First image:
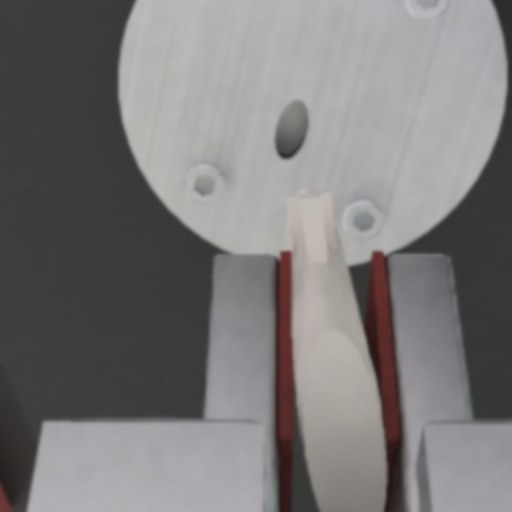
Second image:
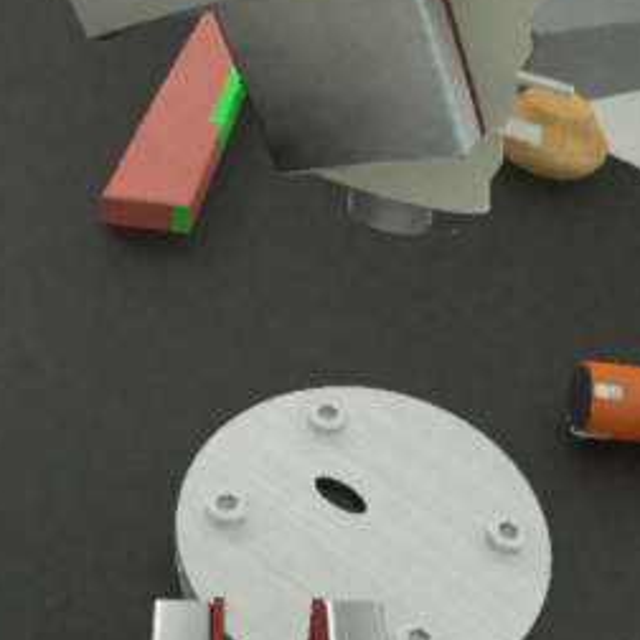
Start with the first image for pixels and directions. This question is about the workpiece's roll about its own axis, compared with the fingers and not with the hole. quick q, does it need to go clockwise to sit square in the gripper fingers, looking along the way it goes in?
yes

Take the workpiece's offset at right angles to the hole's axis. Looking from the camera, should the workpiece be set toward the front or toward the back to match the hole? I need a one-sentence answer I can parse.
It should be set toward the front.

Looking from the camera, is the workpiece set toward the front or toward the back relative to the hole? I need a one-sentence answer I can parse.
It is set toward the back.

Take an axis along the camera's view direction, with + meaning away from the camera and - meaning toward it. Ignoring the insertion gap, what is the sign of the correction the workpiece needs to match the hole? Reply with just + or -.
-

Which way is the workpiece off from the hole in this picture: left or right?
right

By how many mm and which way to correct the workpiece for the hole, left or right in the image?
2 mm left

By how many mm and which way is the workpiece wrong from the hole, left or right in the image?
2 mm right

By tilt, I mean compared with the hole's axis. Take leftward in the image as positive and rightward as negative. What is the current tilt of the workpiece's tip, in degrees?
2°

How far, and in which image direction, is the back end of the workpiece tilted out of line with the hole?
2° to the right

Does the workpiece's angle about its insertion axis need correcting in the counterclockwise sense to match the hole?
No.
